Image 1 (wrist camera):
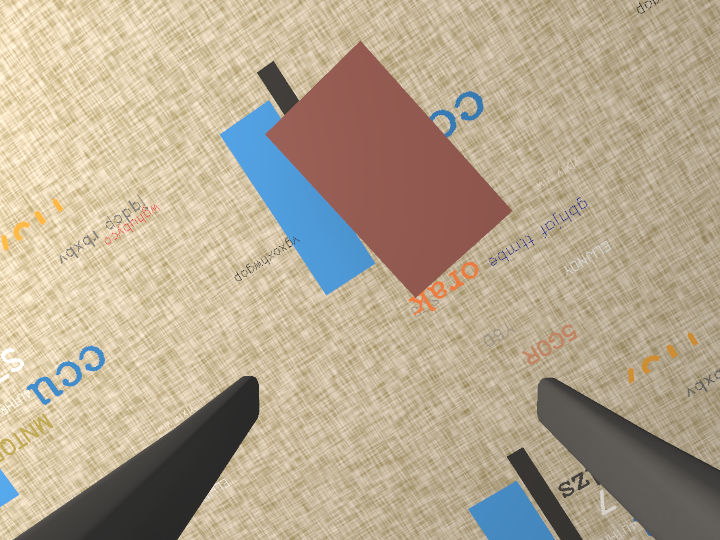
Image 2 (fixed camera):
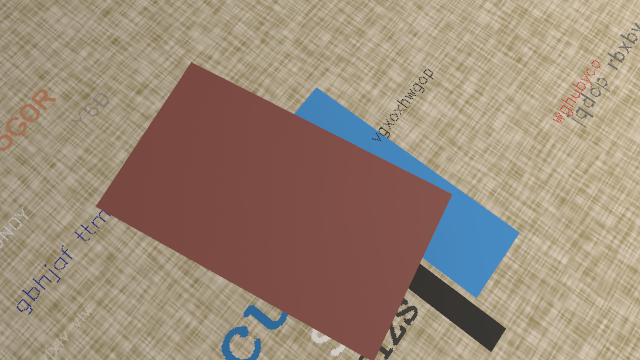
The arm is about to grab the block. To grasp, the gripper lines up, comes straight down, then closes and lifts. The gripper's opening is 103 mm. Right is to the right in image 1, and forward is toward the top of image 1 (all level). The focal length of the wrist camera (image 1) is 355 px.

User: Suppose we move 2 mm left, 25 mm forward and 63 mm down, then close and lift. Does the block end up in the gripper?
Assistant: No.
